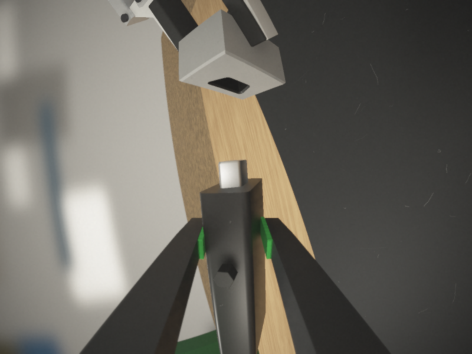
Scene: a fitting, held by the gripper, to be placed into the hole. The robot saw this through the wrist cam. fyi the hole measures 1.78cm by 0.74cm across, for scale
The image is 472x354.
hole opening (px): (231, 85)
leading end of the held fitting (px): (234, 160)
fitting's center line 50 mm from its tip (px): (242, 284)
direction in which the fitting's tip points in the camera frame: [-0.06, -0.99, -0.08]
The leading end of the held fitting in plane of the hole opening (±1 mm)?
no
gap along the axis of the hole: 29.7 mm
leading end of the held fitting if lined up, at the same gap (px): (239, 160)
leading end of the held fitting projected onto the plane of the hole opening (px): (227, 83)
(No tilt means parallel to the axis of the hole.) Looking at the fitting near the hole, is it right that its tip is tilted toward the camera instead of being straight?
Yes
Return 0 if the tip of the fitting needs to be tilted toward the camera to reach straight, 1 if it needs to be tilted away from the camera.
1
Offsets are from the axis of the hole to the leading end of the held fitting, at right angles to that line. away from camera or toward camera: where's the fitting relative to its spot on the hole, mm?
toward camera, 2.0 mm
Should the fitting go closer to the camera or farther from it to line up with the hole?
Farther
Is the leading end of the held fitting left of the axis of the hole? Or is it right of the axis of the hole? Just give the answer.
left
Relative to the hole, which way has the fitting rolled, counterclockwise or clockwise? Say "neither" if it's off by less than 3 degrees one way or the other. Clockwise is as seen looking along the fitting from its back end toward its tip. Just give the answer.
clockwise
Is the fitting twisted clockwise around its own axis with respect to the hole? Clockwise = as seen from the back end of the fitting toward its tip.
yes
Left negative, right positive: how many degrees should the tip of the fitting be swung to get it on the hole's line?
-2.0°
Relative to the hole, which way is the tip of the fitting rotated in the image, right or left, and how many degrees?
Right, 2.0 degrees
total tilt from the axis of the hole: 7.5 degrees
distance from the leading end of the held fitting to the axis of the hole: 2.7 mm
